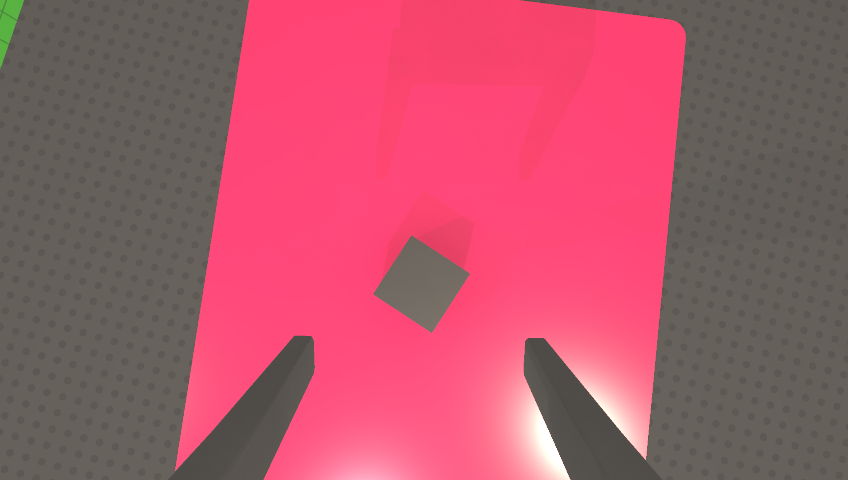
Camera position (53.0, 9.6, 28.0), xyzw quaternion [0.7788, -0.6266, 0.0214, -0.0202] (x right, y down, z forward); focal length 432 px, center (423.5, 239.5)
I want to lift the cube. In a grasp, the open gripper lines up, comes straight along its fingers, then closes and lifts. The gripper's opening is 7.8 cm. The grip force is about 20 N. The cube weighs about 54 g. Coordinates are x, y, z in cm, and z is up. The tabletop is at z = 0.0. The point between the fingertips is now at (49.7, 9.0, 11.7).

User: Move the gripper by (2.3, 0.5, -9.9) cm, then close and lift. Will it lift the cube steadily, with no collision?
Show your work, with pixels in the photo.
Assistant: Open fingertips: (355, 280) and (484, 282)
Their height above the table: 1.9 cm
Way in: clear.
The fingers overlap it by 2.3 cm from their tips.
Width at the pads: 5.3 cm
Once gripped, the pads press on it head-on.
Weight: about 54 g
Center of mass: (421, 282)
The pads can hold that.
Answer: Yes

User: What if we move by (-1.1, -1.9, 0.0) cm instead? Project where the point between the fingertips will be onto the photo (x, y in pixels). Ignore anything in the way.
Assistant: (464, 395)

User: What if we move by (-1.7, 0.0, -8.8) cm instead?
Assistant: (413, 352)

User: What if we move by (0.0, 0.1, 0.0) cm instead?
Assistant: (416, 354)

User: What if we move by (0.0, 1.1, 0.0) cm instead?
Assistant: (389, 348)

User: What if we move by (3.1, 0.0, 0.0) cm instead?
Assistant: (437, 273)

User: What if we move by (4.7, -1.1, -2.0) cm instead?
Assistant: (469, 239)

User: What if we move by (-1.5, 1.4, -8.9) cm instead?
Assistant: (390, 343)

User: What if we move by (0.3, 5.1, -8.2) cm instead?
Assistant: (332, 299)
